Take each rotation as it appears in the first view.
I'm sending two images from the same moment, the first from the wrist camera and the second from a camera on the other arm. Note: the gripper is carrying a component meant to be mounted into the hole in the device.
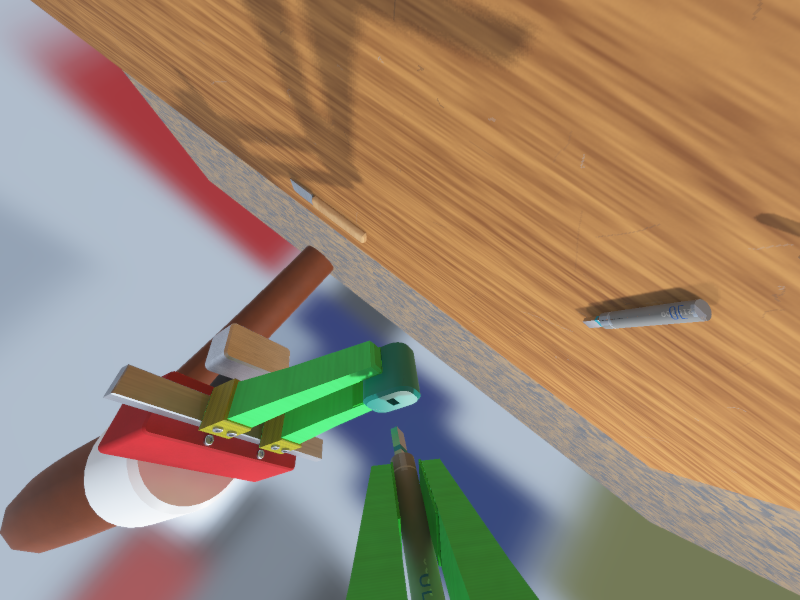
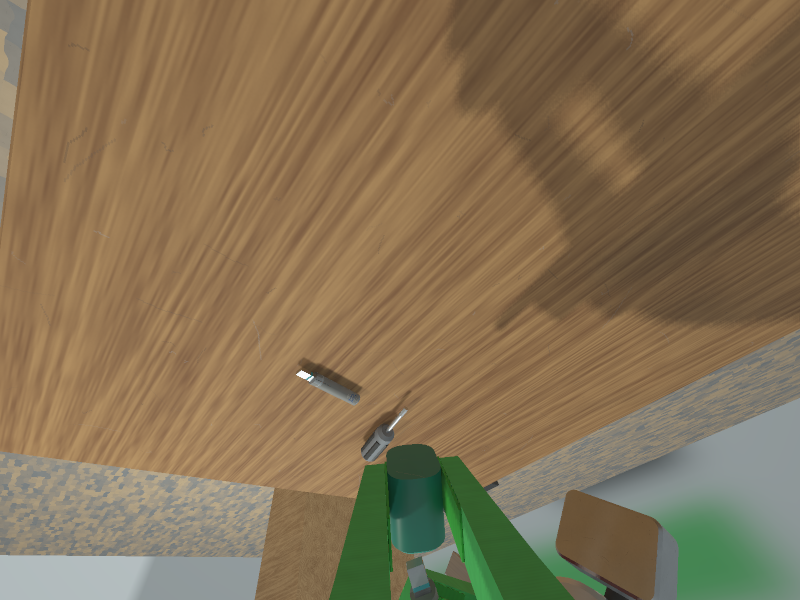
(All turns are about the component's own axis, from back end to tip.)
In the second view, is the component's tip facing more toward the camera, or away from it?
toward
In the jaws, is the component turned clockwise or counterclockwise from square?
counterclockwise
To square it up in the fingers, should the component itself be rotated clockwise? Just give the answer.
yes
